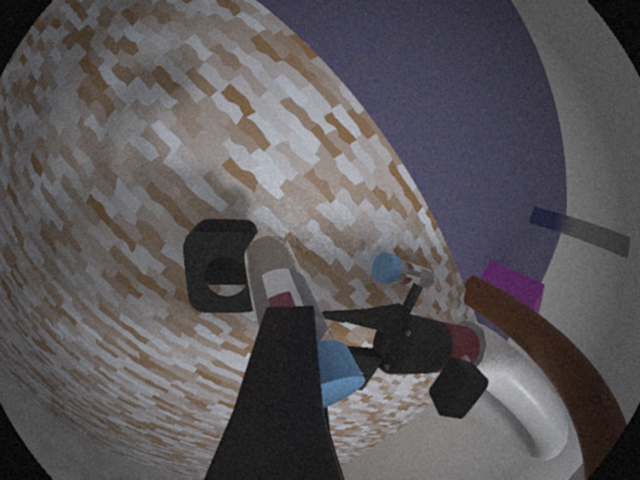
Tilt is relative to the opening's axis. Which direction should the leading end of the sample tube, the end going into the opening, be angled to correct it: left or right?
right
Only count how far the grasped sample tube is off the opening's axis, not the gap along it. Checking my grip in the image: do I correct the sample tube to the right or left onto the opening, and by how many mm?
Left, 24.7 mm
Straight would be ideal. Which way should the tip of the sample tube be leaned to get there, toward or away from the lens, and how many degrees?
Away from the lens, 15.6°
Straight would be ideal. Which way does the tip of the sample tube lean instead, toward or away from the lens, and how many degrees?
Toward the lens, 15.6°
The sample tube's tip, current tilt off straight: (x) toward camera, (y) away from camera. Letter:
x
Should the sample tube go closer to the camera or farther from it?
Farther
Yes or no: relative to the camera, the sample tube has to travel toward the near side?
No
